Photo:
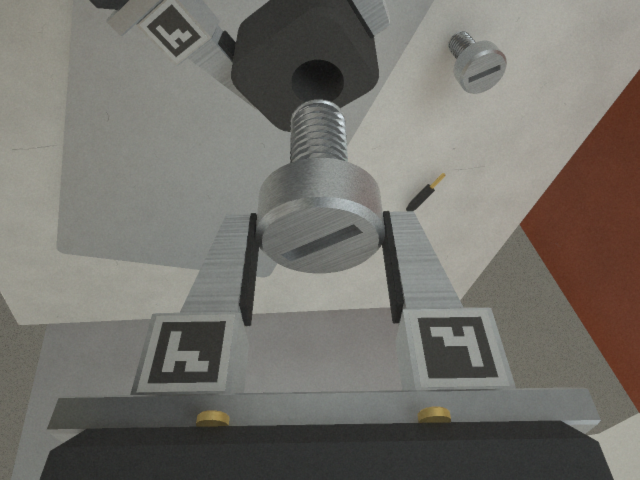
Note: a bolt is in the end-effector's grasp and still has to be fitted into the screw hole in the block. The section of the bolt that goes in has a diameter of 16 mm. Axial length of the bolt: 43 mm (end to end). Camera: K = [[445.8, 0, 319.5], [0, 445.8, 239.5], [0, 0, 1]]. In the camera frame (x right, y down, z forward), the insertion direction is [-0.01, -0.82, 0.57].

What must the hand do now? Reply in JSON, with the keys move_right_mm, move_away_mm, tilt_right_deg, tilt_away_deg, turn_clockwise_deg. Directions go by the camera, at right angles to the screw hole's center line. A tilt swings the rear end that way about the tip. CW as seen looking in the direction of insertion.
{"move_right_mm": 0.0, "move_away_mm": 0.0, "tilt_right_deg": 0, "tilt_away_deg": 0, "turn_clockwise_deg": 0}
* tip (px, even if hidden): (318, 120)
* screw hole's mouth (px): (317, 83)
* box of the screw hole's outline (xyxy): [291, 59, 343, 104]
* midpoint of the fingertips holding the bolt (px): (320, 223)
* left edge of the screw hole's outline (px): (291, 83)
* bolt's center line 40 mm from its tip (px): (320, 233)
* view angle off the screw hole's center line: 36°
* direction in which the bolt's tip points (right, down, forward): [-0.01, -0.82, 0.57]
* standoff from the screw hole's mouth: 17.2 mm
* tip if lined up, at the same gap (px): (318, 120)
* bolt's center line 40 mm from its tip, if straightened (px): (320, 233)
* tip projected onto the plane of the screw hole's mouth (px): (317, 83)
